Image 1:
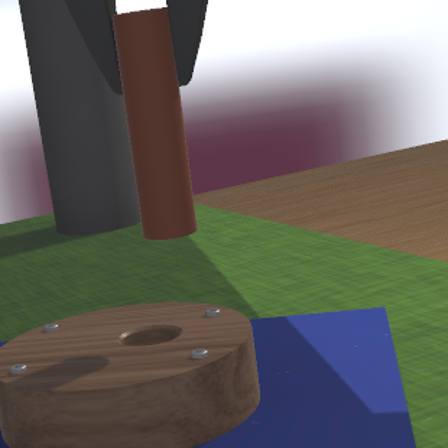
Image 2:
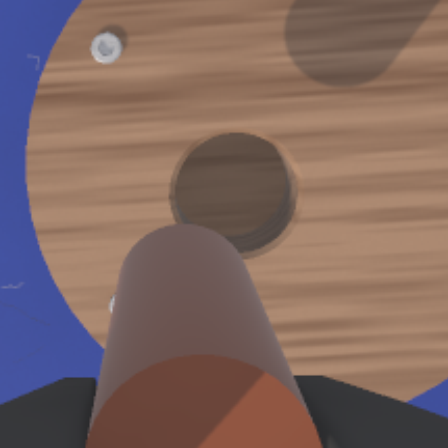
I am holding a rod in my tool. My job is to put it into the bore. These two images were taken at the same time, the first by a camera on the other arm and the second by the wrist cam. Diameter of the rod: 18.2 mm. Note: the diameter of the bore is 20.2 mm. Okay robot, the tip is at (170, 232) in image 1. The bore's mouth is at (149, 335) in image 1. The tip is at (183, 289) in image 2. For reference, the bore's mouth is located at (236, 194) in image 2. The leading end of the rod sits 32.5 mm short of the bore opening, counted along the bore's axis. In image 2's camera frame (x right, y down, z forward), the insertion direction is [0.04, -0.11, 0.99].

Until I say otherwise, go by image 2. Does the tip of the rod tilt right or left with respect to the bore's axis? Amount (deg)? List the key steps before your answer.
Tip at (183, 289)
50 mm back along its center line: (194, 391)
If it were straight, that would be at (203, 409)
The difference has a component of 8.7 px left
At about 10.65 px/mm, that's 8.7 / 10.65 = 0.8 mm
Its back end leans asin(0.8 / 50) = 1° that way, so its tip points right
Answer: Right, 1 degree

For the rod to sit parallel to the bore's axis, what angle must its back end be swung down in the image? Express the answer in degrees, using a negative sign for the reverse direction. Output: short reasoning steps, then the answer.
Tip at (183, 289)
50 mm back along its center line: (194, 391)
If it were straight, that would be at (203, 409)
The difference has a component of 18.5 px up in the image
At about 10.26 px/mm, that's 18.5 / 10.26 = 1.8 mm
Its back end leans asin(1.8 / 50) = 2° that way, so its tip points down in the image
Answer: 2

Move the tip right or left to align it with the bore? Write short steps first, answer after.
Tip at (183, 289), bore at (236, 194)
Gap along the axis ≈ 32.5 mm
Pushed straight in, it lands at (176, 244)
Its miss has a component of 59.6 px left
Scale that way ≈ 6.1 px/mm
Offset = 59.6 / 6.1 = 9.8 mm
Answer: Right

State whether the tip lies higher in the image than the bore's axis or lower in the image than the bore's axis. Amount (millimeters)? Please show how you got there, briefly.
Tip at (183, 289), bore at (236, 194)
Gap along the axis ≈ 32.5 mm
Pushed straight in, it lands at (176, 244)
Its miss has a component of 50.7 px down in the image
Scale that way ≈ 5.98 px/mm
Offset = 50.7 / 5.98 = 8.5 mm
Answer: Lower, 8.5 mm
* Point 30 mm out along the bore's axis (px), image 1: (136, 248)
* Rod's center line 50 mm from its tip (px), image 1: (149, 81)
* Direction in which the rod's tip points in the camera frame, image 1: [0.14, 0.95, 0.27]
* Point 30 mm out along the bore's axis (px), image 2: (254, 225)
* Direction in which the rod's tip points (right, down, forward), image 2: [0.06, -0.07, 1.00]
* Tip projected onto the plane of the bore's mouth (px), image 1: (183, 325)
